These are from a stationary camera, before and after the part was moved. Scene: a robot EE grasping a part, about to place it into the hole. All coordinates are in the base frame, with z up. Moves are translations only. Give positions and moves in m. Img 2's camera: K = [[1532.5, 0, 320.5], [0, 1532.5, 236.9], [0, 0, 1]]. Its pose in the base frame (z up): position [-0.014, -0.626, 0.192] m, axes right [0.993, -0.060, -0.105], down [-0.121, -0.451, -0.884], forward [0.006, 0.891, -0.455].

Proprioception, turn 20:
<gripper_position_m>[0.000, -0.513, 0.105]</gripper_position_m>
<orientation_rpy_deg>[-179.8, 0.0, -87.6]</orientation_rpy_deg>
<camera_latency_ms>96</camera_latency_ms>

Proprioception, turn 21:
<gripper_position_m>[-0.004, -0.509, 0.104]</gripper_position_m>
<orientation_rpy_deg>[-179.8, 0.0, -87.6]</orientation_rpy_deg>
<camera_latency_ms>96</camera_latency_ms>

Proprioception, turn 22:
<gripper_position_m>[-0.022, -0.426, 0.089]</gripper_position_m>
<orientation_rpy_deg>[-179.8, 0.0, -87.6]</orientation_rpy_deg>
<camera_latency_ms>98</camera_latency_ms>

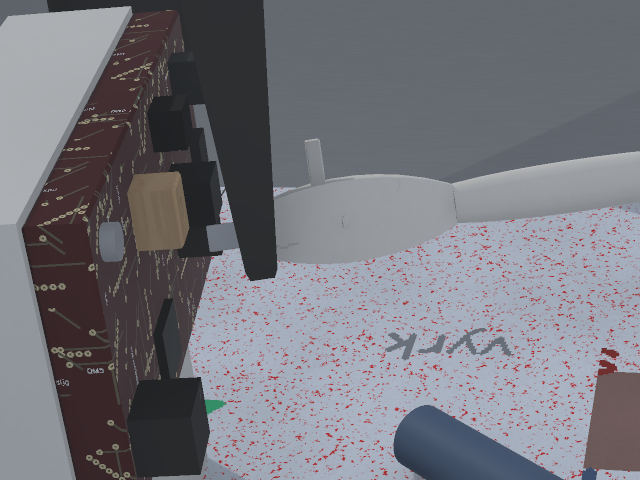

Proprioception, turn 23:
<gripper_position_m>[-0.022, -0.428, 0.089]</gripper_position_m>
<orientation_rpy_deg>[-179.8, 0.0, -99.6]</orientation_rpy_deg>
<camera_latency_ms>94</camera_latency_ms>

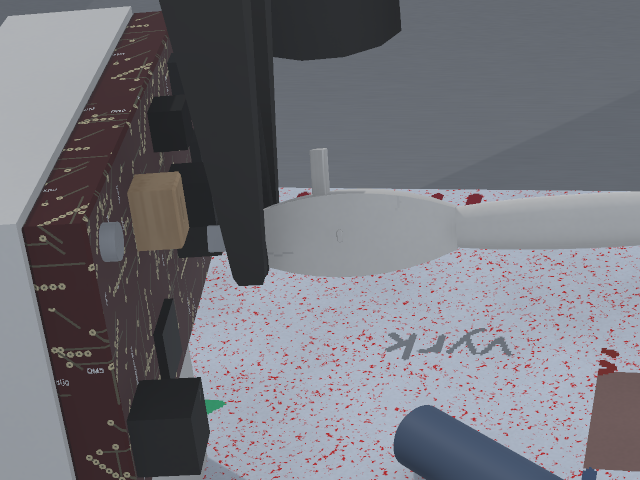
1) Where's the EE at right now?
[-0.022, -0.428, 0.089]
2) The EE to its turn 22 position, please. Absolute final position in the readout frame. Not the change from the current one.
[-0.022, -0.426, 0.089]
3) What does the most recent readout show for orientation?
[-179.8, 0.0, -99.6]
